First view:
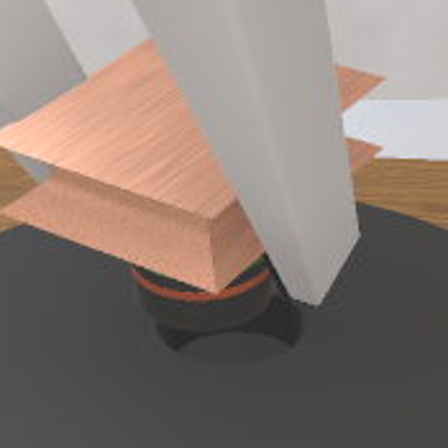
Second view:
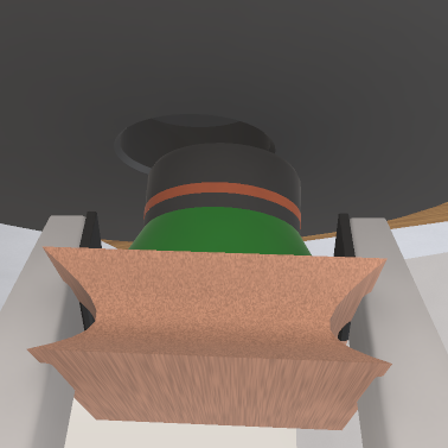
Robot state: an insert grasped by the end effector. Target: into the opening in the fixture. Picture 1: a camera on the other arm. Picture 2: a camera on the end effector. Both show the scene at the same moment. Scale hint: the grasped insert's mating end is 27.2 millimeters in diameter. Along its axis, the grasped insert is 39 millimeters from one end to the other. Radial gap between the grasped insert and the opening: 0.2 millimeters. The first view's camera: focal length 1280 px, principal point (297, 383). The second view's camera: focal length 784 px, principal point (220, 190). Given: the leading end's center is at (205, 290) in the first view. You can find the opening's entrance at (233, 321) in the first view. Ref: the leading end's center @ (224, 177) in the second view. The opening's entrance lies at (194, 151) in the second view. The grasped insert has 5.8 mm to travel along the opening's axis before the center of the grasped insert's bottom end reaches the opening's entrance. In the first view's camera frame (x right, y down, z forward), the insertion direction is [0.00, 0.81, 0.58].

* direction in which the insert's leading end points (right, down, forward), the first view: [0.01, 0.77, 0.64]
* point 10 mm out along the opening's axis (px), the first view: (231, 276)
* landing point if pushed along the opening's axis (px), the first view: (206, 315)
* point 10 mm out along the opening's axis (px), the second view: (193, 202)
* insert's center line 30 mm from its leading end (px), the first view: (195, 152)
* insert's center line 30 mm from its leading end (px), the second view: (216, 343)
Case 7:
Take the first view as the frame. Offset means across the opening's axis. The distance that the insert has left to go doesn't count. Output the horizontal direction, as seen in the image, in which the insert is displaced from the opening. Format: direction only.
left
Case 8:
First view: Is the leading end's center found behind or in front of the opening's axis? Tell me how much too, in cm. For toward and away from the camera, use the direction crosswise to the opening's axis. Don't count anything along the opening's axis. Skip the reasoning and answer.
behind, 0.2 cm
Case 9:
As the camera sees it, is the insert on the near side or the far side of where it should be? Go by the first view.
the far side
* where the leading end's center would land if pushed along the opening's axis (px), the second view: (224, 148)
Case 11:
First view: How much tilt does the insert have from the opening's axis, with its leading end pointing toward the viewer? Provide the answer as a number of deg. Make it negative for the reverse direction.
-4.2
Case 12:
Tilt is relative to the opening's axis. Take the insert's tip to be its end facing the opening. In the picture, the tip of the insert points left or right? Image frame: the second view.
right
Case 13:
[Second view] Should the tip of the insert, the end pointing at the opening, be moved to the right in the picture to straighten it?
No
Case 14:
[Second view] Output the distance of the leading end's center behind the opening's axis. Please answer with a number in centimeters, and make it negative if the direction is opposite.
-0.1
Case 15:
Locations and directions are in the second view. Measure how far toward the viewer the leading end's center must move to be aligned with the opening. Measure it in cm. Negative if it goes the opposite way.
-0.1
